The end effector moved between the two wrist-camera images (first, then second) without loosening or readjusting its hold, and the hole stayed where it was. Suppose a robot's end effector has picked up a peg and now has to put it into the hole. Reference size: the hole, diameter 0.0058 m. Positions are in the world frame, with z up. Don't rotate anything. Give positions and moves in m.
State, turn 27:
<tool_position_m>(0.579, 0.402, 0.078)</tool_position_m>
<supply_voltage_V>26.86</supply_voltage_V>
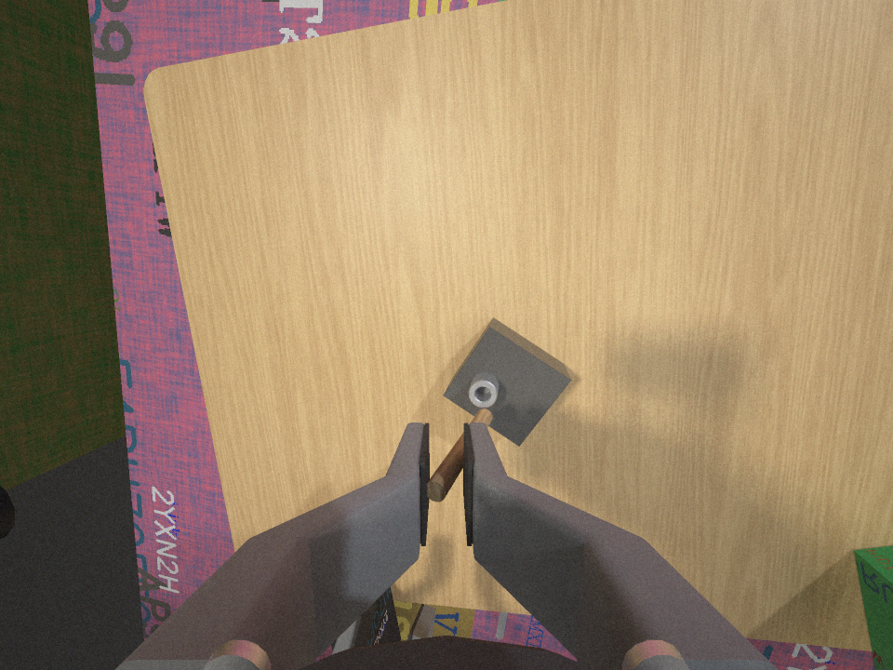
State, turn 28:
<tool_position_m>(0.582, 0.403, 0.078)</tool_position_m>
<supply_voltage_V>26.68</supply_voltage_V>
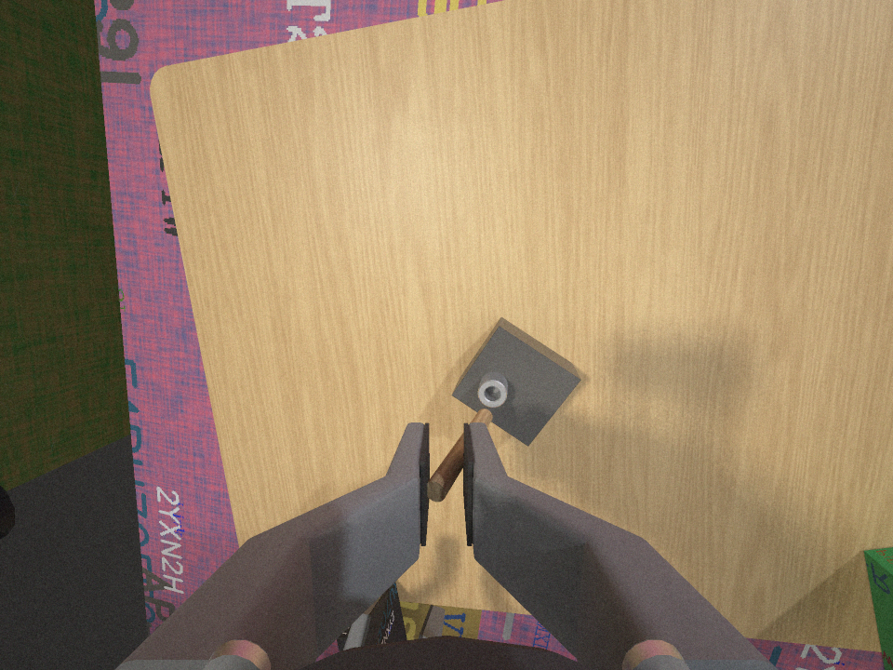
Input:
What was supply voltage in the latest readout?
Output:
26.68 V

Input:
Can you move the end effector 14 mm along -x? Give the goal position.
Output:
(0.568, 0.403, 0.078)

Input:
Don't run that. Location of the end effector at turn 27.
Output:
(0.579, 0.402, 0.078)
